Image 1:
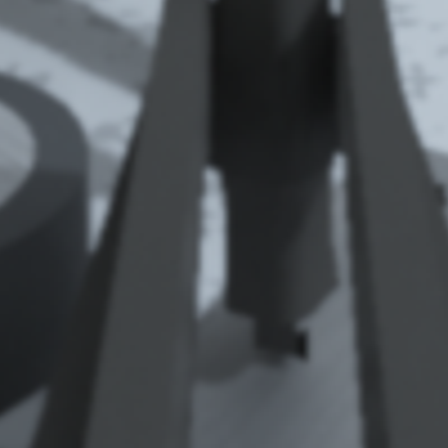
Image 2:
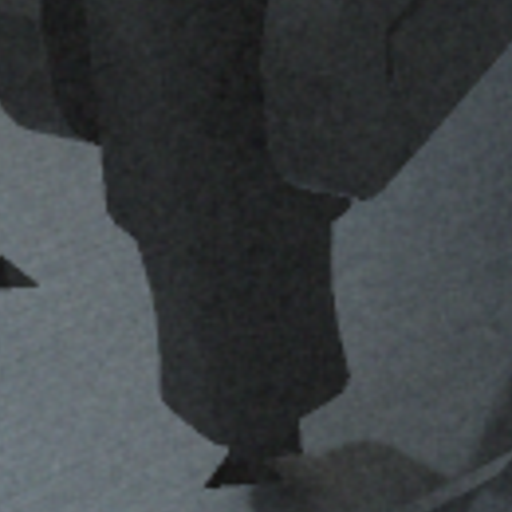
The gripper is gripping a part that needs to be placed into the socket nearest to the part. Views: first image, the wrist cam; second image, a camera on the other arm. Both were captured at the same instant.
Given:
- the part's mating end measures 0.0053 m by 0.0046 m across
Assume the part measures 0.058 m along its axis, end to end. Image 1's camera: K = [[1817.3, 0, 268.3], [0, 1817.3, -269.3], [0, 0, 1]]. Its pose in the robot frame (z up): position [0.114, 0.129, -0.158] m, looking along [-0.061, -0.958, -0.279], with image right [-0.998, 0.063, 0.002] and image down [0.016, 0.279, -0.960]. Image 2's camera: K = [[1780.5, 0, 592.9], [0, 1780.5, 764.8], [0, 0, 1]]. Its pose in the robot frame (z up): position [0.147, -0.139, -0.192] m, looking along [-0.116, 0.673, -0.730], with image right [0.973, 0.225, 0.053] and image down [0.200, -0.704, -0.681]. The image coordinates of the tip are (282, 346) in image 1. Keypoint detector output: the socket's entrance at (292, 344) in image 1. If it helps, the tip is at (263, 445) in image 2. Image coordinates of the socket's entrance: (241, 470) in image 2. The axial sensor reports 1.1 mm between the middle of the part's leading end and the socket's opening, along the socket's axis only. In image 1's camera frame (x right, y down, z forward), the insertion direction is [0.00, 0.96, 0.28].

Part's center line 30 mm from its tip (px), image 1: (275, 78)
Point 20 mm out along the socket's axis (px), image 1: (293, 179)
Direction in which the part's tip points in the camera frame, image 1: [0.03, 0.98, 0.17]
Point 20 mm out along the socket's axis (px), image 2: (214, 229)
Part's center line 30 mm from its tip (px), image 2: (215, 86)
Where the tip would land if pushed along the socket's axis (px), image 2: (265, 458)
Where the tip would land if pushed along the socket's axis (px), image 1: (282, 355)
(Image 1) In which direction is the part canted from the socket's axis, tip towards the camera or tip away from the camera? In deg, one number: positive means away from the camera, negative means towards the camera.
-6
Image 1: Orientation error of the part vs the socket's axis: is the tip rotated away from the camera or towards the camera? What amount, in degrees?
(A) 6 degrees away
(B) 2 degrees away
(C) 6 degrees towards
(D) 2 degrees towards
C
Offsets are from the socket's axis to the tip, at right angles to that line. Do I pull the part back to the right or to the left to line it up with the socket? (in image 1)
right
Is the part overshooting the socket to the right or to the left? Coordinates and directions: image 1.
left
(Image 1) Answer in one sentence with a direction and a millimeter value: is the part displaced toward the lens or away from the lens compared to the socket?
It is displaced 2.0 mm toward the lens.
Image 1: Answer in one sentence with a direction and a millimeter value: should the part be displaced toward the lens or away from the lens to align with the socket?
It should be displaced 2.0 mm away from the lens.
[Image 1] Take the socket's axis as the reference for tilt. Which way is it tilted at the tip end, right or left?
right
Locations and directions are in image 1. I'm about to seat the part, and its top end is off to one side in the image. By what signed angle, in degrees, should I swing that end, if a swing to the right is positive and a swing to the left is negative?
2°
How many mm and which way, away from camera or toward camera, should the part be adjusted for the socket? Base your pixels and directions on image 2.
1.3 mm toward the camera.
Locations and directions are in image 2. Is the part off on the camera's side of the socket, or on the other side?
the other side
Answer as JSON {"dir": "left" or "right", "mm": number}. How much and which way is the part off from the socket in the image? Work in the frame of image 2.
{"dir": "right", "mm": 1.8}
